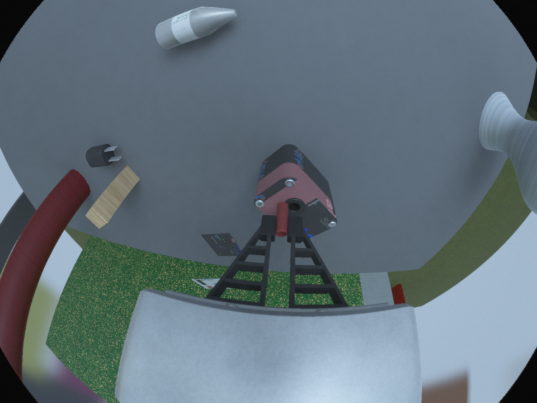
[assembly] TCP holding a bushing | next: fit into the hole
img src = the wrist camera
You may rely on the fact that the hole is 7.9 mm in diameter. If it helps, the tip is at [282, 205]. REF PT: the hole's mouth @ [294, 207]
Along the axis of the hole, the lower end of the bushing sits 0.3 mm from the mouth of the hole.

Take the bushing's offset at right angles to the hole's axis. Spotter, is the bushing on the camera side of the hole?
Yes
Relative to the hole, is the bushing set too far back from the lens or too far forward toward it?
Too far forward toward the lens, 2.3 mm.
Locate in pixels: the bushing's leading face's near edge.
[282, 201]
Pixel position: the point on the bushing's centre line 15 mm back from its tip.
[281, 222]
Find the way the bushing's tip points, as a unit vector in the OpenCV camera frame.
[0.07, -0.73, 0.68]
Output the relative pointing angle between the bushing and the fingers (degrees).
2°
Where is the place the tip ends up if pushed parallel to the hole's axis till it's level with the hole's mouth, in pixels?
[282, 205]
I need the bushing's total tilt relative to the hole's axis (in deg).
2°
